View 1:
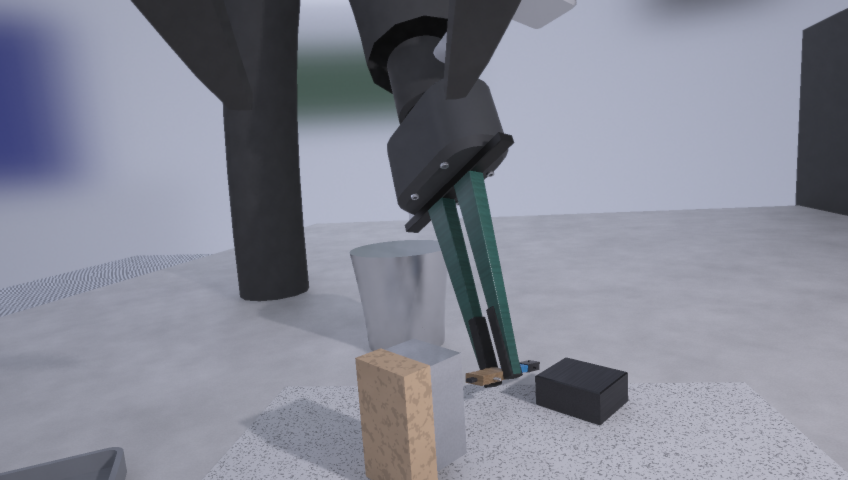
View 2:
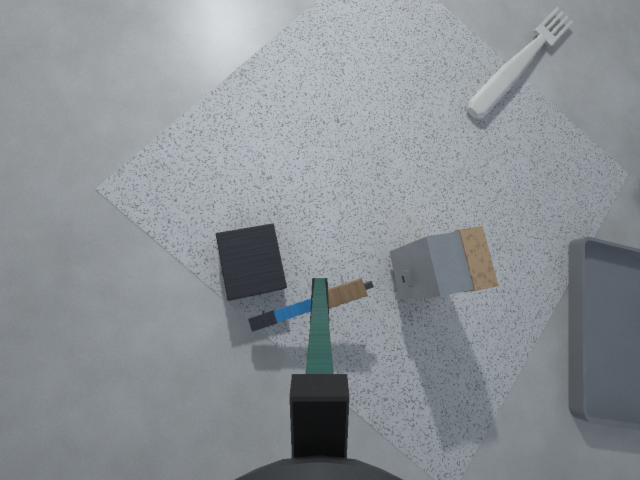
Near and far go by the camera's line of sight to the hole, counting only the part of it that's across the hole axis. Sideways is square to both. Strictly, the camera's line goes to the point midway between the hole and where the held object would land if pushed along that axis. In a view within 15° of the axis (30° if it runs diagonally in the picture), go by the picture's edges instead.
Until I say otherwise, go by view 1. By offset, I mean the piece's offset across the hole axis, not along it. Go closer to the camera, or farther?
Farther.

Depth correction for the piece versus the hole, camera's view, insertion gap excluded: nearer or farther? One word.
farther

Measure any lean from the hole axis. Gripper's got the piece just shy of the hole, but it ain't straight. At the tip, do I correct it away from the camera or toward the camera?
Away

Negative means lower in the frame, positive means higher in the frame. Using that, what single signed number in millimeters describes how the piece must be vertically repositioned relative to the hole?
-2 mm

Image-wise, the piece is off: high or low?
High

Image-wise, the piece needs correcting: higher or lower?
Lower

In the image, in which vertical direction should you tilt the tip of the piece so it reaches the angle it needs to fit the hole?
Down
